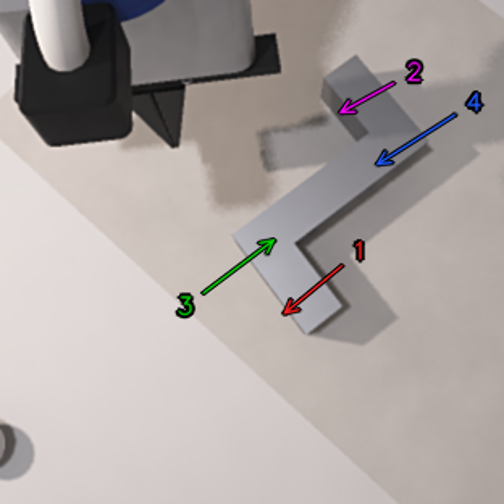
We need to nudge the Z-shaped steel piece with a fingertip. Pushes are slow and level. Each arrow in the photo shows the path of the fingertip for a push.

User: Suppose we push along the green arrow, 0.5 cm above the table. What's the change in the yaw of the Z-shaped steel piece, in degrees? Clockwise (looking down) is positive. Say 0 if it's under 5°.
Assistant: 0

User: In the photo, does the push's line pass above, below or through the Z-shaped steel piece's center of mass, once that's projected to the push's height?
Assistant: Through it

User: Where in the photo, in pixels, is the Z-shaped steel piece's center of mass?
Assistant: (330, 193)

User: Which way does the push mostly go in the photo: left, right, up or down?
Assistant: right

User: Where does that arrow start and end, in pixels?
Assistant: From (203, 293) to (273, 240)
